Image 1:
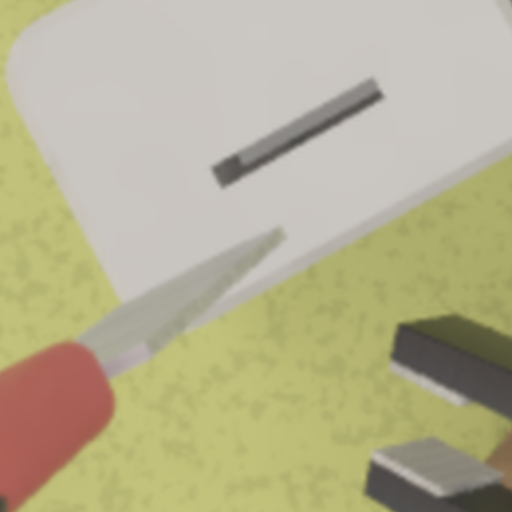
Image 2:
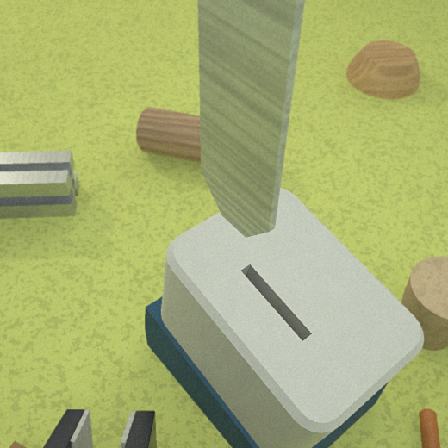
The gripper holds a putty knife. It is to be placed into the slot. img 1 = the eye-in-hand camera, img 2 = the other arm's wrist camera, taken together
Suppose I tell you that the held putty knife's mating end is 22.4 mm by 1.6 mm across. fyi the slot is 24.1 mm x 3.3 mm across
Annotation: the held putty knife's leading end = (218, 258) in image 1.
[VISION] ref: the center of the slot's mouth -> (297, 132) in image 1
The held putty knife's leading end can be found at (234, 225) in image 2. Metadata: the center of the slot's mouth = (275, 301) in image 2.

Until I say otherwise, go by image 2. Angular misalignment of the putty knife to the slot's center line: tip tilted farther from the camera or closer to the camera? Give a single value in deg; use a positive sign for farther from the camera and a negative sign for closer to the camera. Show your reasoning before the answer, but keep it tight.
Tip at (234, 225)
30 mm back along its center line: (240, 107)
If it were straight, that would be at (262, 126)
The difference has a component of 13.1 px farther from the camera
At about 4.06 px/mm, that's 13.1 / 4.06 = 3.2 mm
Its rear end leans asin(3.2 / 30) = 6° that way, so its tip points closer to the camera
So: -6
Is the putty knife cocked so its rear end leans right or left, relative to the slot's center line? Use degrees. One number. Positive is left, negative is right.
+10
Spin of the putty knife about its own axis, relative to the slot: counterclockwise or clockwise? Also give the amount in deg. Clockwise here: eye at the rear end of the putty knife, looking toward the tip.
clockwise, 2 deg
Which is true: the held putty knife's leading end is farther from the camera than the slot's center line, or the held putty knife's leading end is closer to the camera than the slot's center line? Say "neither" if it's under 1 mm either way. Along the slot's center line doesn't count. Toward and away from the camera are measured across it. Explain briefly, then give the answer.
Tip at (234, 225), slot at (275, 301)
Gap along the axis ≈ 23.8 mm
Pushed straight in, it lands at (220, 277)
Its miss has a component of 2.0 px farther from the camera
Scale that way ≈ 3.41 px/mm
Offset = 2.0 / 3.41 = 0.6 mm
So: neither
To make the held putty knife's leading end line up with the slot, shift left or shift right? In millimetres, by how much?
right, 15.2 mm
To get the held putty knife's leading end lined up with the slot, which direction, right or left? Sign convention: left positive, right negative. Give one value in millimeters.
-15.2
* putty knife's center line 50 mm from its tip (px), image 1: (81, 371)
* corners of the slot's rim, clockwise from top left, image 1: (209, 167), (373, 75), (385, 98), (221, 190)
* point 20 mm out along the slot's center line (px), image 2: (295, 261)
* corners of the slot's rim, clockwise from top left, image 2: (240, 270), (250, 264), (312, 333), (302, 341)
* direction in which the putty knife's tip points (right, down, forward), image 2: [-0.03, 0.66, 0.75]
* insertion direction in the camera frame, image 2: [-0.16, 0.53, 0.83]
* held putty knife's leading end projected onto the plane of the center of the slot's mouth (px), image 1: (234, 234)
